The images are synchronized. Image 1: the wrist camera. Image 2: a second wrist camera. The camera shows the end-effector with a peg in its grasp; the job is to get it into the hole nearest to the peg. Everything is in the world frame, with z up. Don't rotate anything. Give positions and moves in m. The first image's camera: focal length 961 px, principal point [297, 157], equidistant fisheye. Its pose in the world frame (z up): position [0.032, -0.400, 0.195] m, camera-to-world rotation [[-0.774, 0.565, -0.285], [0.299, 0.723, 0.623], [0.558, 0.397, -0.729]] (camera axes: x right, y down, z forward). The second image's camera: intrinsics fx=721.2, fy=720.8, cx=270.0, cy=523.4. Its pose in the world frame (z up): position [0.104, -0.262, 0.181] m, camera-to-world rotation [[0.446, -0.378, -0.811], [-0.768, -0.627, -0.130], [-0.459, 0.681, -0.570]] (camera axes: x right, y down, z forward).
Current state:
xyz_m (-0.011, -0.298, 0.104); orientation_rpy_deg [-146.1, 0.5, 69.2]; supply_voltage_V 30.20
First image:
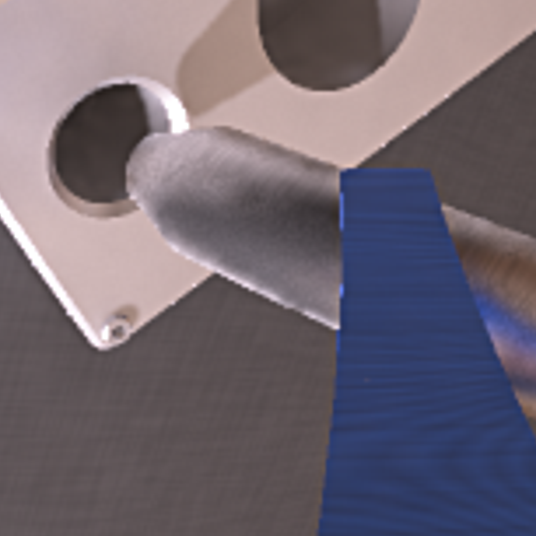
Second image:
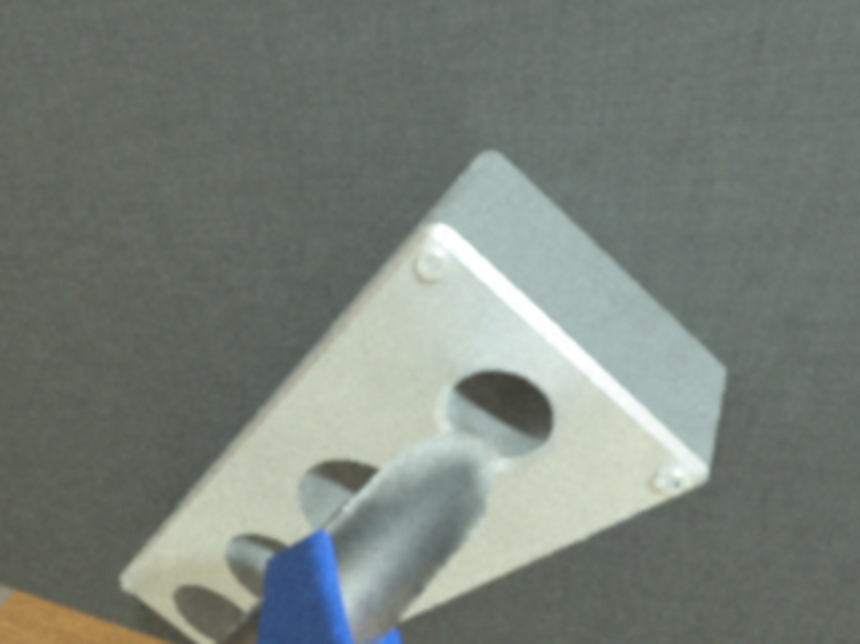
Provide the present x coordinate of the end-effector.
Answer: -0.011 m
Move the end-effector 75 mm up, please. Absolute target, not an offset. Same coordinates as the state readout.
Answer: (-0.011, -0.298, 0.179)
